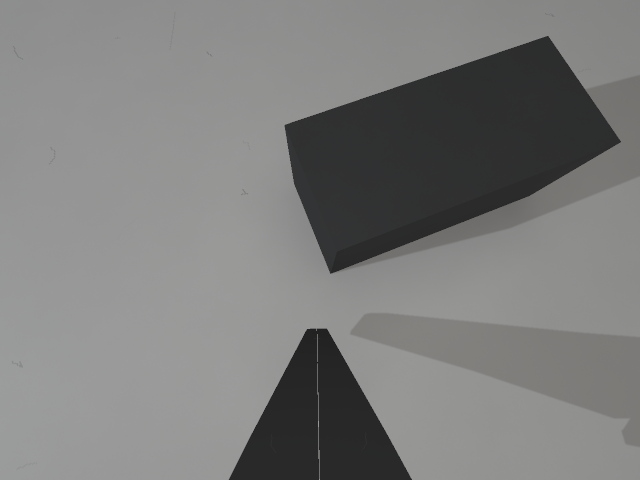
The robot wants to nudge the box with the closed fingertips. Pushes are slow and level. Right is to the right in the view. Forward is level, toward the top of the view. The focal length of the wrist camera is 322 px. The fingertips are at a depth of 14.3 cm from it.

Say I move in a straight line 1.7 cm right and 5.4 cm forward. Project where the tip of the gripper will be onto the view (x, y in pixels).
(352, 219)

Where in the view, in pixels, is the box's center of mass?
(428, 166)

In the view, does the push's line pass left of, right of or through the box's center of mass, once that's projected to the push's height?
Left of it

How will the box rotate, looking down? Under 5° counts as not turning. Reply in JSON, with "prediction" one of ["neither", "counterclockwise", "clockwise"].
{"prediction": "clockwise"}
